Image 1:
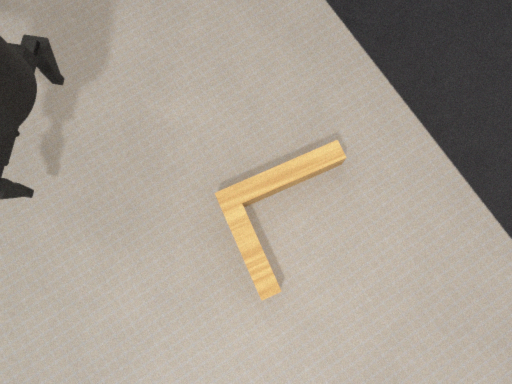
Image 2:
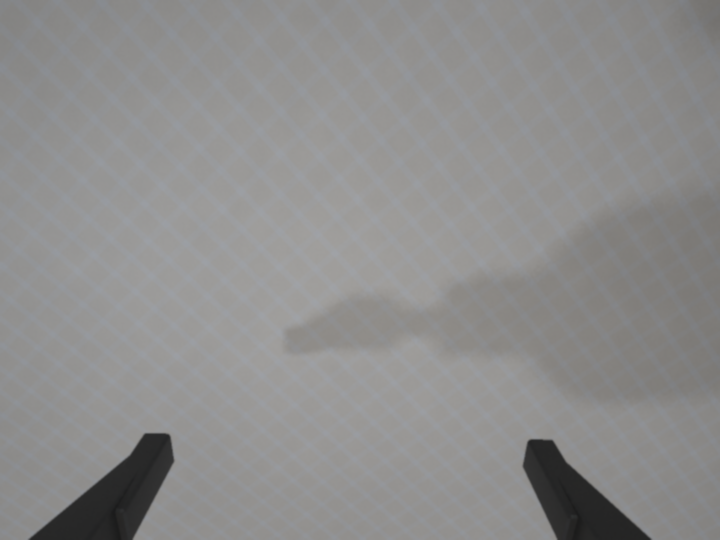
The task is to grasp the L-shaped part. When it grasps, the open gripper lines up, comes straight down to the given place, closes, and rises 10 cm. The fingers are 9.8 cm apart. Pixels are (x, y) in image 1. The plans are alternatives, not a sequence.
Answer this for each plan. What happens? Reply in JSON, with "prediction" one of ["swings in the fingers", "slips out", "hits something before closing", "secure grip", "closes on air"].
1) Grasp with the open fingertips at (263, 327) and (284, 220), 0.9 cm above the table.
{"prediction": "slips out"}
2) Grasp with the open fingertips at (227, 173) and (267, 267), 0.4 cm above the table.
{"prediction": "hits something before closing"}
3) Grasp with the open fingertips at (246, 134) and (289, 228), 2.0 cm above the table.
{"prediction": "secure grip"}
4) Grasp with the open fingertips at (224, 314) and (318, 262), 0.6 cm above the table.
{"prediction": "secure grip"}
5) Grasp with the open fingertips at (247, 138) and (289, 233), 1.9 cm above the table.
{"prediction": "secure grip"}
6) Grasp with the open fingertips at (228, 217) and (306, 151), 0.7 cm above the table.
{"prediction": "hits something before closing"}
